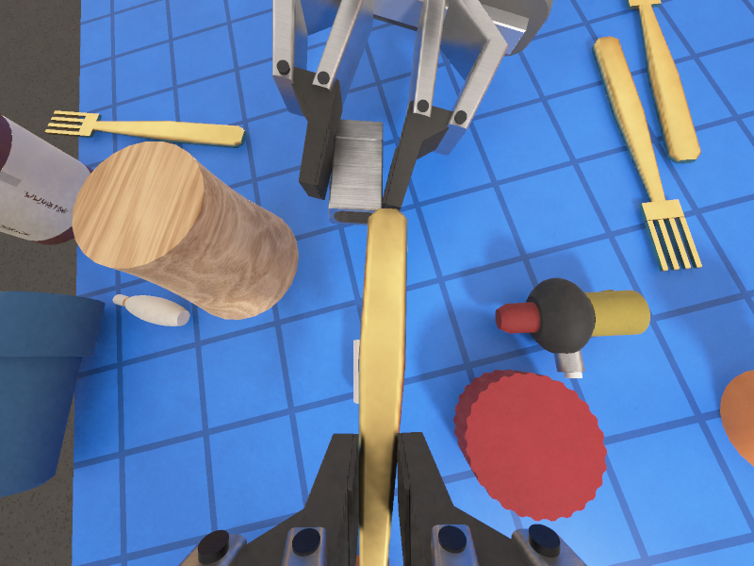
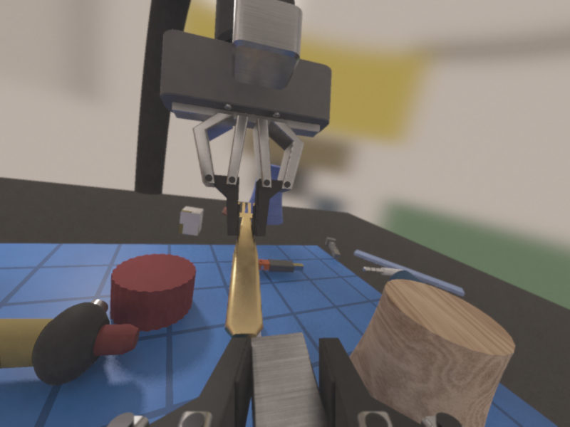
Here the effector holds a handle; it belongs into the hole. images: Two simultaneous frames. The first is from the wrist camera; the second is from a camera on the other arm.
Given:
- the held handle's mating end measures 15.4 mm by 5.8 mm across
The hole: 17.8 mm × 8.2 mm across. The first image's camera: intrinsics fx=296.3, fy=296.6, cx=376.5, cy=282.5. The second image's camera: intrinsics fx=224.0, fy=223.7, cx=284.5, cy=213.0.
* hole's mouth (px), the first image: (355, 217)
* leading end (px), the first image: (388, 211)
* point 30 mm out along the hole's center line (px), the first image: (352, 286)
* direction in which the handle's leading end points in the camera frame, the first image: [0.05, -0.93, 0.35]
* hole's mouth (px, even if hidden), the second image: (276, 344)
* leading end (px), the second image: (244, 336)
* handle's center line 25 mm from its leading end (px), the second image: (244, 291)
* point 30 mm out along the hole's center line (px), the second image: (267, 291)
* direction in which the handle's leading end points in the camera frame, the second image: [0.15, 0.38, -0.91]
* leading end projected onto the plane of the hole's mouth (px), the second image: (244, 337)
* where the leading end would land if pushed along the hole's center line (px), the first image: (388, 210)
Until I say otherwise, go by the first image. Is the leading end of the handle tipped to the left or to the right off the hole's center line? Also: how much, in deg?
right, 2 degrees
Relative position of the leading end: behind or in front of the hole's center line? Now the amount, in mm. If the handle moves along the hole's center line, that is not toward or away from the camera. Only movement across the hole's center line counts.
in front, 6 mm
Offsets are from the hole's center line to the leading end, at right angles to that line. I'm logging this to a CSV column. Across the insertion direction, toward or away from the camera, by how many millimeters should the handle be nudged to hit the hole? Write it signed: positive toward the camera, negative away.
-6
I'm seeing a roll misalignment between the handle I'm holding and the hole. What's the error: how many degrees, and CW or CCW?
4° CCW
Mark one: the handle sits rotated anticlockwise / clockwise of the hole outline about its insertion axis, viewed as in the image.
anticlockwise
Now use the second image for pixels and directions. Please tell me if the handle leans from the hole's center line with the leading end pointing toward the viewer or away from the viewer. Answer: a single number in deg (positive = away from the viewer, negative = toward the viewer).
-1
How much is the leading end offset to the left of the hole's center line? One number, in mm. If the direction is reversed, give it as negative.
12
